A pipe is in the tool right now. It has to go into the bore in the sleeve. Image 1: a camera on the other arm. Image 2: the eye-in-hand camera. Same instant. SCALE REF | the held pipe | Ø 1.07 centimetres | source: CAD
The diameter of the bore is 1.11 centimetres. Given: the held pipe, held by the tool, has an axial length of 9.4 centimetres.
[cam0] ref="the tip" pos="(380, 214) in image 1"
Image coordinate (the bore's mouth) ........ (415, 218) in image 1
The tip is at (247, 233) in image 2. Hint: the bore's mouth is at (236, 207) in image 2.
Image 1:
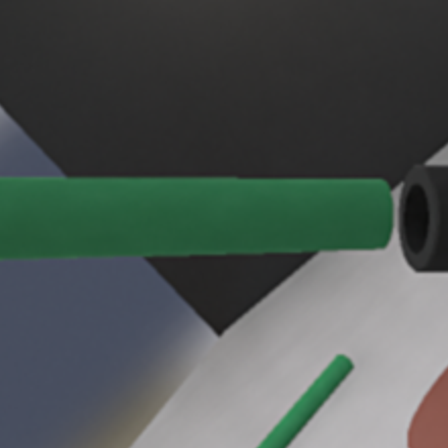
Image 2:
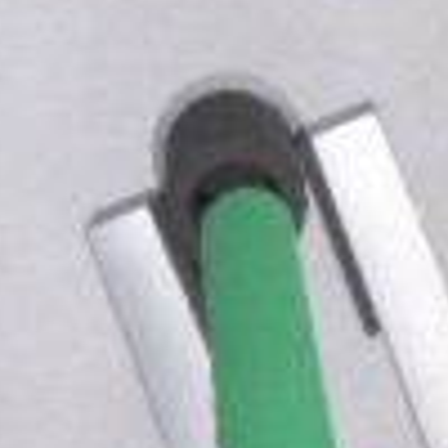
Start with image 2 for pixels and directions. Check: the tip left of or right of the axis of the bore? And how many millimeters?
right, 0.9 mm
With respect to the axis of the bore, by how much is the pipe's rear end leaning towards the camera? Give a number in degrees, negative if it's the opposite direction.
-3.2
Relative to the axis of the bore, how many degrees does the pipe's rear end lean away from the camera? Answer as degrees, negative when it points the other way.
3.2
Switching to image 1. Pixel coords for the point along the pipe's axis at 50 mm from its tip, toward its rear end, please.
(25, 218)
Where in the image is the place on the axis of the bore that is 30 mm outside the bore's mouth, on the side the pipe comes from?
(222, 217)
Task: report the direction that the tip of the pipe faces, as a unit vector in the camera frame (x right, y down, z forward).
[0.91, -0.01, 0.41]
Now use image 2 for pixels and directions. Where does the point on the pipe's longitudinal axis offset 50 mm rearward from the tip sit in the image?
(275, 444)
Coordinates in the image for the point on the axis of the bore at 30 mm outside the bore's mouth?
(249, 300)
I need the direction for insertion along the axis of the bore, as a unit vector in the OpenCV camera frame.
[-0.01, -0.49, 0.87]
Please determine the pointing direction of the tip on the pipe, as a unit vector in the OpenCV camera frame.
[-0.01, -0.54, 0.84]
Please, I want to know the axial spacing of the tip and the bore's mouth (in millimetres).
6.3 mm
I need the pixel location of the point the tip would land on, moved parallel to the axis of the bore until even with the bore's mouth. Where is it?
(244, 215)
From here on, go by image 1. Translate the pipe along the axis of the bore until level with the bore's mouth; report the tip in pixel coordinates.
(419, 214)
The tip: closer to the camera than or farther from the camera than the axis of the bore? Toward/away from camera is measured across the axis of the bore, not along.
closer
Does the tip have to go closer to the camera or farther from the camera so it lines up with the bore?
farther
